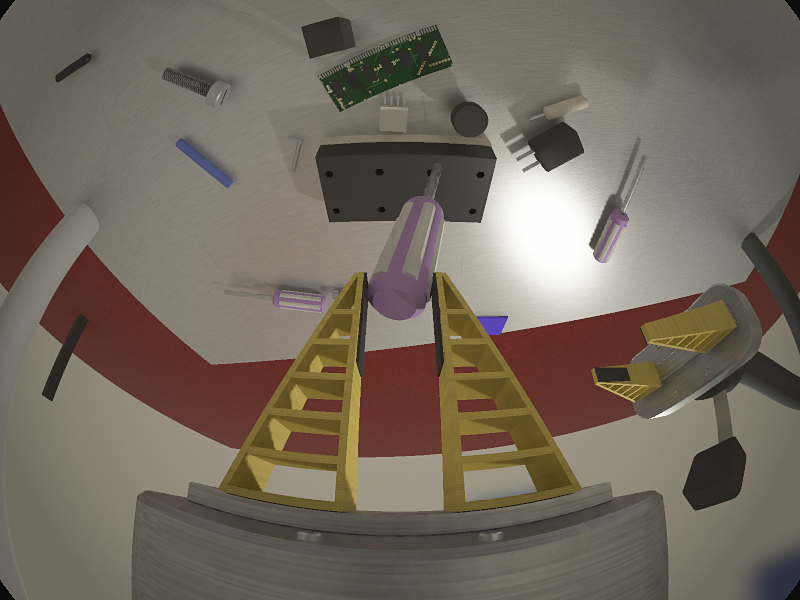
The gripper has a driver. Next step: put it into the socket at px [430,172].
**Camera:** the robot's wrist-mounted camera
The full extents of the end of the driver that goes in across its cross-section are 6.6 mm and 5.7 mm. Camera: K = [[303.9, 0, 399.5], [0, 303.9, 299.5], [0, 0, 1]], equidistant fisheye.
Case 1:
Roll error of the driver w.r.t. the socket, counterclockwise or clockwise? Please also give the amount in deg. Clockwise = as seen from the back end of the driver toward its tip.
Can't tell exactly from this view: probably between 28 deg clockwise and 5 deg counterclockwise. A closer look or another angle would help.
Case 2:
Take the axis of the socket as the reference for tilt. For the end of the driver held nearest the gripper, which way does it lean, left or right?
left
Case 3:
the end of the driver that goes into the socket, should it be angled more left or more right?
left
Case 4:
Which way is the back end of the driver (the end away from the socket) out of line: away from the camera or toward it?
Toward it
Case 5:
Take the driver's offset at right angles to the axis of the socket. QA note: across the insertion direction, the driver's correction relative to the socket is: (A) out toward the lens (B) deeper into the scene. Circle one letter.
B
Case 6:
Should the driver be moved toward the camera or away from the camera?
away from the camera
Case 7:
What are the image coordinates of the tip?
(437, 166)
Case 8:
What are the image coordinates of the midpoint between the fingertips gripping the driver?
(399, 282)
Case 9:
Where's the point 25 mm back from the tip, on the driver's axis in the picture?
(433, 179)
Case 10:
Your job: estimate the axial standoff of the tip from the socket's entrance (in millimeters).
12.6 mm
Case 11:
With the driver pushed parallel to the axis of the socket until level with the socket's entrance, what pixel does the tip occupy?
(436, 158)
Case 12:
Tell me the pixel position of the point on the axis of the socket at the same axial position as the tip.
(432, 181)
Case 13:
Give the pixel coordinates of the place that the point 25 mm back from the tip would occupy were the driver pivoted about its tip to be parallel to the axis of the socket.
(441, 186)
